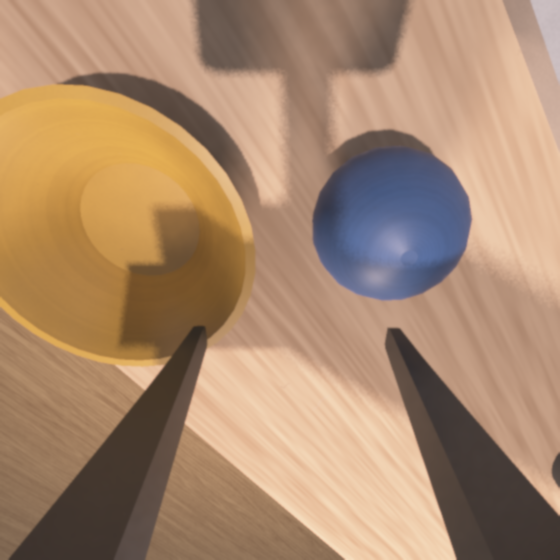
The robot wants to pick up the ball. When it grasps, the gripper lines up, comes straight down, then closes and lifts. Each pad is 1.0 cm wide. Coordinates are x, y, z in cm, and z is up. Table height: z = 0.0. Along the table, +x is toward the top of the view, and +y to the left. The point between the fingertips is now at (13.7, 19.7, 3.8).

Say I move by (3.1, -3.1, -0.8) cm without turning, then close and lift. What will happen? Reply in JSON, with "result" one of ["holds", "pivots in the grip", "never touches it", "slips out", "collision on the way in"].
{"result": "holds"}

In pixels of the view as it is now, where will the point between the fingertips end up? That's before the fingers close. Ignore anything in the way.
(384, 252)

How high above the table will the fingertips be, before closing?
3.0 cm
